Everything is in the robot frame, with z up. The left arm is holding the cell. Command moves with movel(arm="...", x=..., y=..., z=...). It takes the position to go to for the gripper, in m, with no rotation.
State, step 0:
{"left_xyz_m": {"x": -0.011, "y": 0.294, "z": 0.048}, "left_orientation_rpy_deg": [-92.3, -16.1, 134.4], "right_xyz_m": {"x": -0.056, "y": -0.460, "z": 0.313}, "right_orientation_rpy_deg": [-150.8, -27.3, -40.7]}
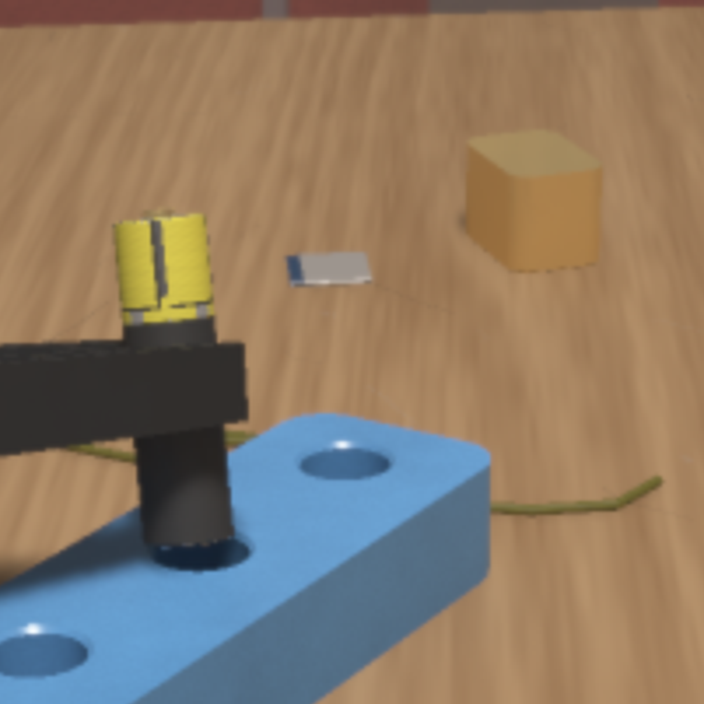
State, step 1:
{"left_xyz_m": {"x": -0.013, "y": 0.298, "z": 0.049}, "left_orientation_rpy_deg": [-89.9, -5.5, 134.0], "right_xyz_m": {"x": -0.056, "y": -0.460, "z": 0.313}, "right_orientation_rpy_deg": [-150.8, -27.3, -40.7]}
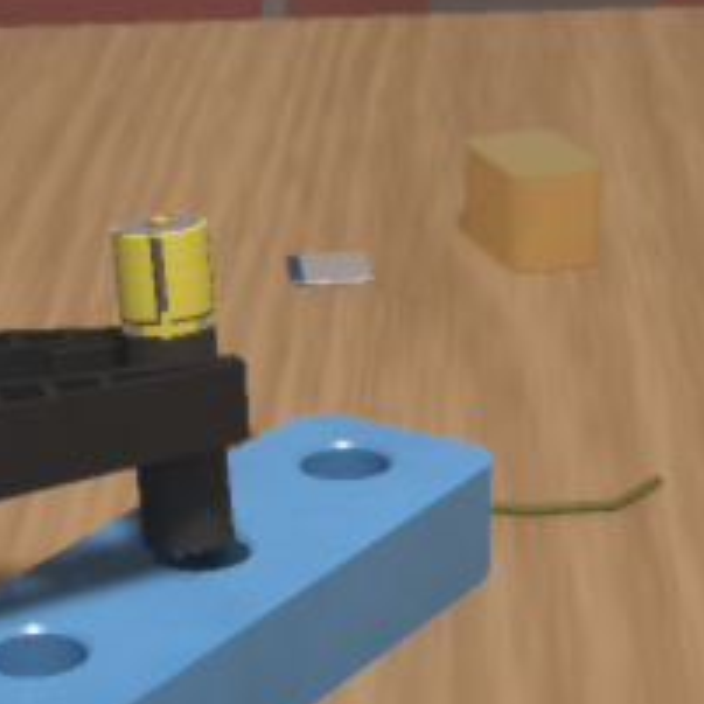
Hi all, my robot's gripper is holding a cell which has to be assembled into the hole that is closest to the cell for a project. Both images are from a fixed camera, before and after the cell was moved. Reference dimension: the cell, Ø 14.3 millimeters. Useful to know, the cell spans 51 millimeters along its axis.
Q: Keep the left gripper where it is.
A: movel(arm="left", x=-0.013, y=0.298, z=0.049)
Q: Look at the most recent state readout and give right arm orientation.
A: [-150.8, -27.3, -40.7]
